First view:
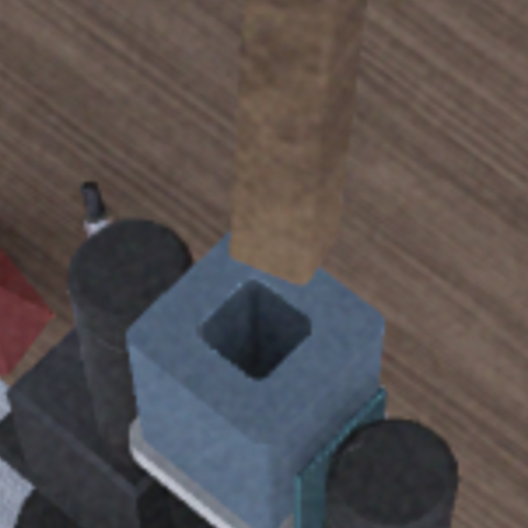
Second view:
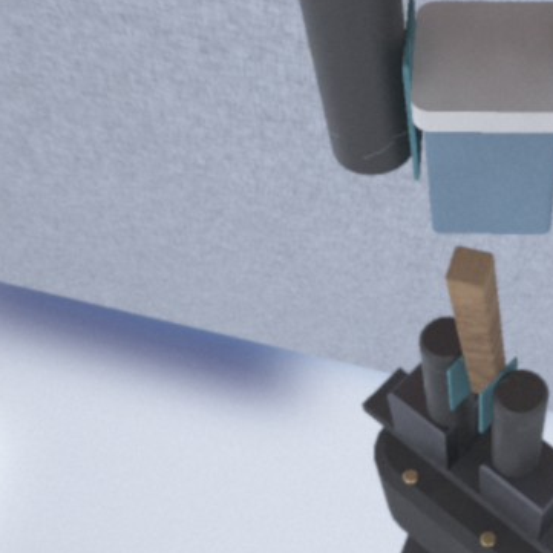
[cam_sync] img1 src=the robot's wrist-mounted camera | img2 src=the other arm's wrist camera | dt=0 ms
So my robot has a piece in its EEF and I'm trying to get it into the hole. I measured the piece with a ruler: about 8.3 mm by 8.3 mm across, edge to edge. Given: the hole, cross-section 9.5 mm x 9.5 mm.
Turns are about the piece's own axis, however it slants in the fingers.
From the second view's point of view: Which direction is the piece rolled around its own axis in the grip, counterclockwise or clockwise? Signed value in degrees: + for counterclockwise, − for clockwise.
23
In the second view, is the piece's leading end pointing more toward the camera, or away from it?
Toward
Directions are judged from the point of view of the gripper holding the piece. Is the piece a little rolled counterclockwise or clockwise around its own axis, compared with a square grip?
Clockwise
